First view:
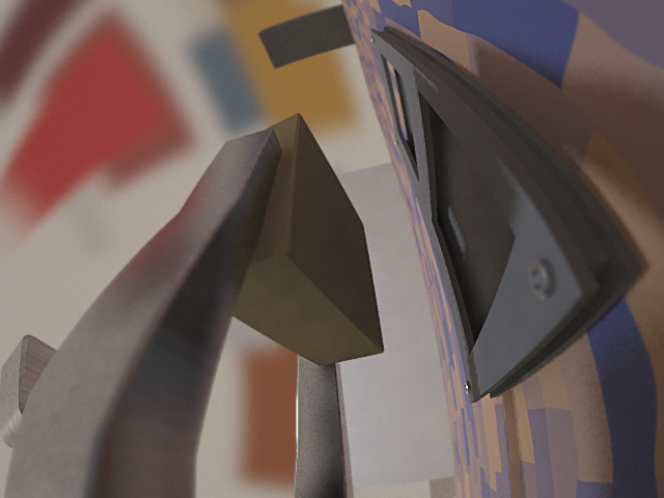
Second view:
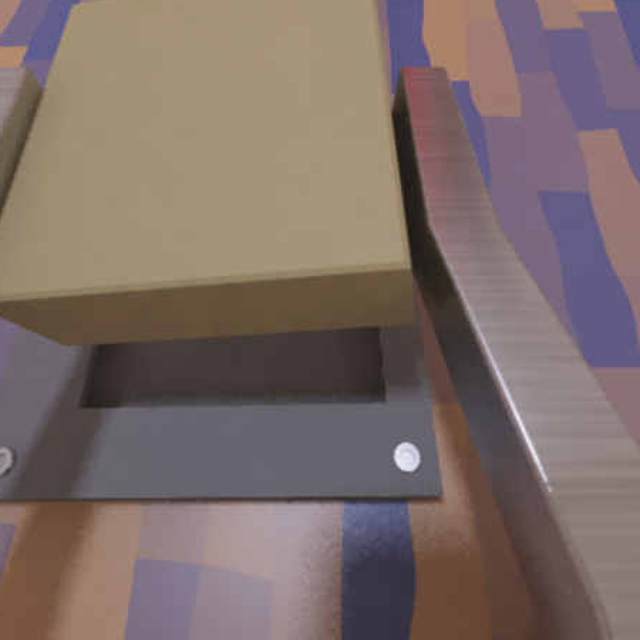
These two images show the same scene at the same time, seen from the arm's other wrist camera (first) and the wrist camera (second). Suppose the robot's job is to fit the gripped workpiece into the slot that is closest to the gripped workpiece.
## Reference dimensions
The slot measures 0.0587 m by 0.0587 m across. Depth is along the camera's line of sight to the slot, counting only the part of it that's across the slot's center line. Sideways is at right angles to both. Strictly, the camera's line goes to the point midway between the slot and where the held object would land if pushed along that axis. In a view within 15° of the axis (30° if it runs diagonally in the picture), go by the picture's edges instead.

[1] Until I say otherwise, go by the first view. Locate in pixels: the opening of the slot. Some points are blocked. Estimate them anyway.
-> (453, 225)

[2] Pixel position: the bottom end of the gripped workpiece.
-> (343, 231)

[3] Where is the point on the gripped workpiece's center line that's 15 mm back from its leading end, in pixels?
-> (296, 248)

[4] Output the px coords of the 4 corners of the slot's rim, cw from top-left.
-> (417, 89), (515, 236), (469, 355), (431, 221)

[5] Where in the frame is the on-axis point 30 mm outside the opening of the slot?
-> (351, 246)

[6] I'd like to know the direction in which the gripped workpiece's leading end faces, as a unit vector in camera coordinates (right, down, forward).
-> [0.91, -0.31, -0.28]

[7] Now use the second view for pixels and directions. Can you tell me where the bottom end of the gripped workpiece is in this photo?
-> (242, 178)

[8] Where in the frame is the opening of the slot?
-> (240, 259)

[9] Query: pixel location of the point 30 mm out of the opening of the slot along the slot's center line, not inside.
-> (212, 189)

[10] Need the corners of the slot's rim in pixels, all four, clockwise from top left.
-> (135, 156), (363, 145), (386, 403), (78, 408)

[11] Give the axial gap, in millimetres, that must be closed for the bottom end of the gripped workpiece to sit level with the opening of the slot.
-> 31 mm

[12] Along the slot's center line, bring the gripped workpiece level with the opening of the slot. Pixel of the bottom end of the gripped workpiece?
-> (264, 253)

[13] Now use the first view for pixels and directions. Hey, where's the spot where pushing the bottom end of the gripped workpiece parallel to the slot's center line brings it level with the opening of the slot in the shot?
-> (452, 208)

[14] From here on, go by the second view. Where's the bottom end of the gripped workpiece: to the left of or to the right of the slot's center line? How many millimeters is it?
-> 6 mm right

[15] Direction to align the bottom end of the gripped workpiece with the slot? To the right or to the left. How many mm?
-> 6 mm left

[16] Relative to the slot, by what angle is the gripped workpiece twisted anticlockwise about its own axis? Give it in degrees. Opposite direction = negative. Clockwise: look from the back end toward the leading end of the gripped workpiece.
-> 0

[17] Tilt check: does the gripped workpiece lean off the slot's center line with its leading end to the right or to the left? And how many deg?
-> 8° right

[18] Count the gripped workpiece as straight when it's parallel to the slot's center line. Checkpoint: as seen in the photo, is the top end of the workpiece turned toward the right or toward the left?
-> left

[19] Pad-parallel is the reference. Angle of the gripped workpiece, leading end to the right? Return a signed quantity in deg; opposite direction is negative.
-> 12

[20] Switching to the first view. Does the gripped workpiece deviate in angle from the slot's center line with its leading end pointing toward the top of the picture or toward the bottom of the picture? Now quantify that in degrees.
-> 7° up
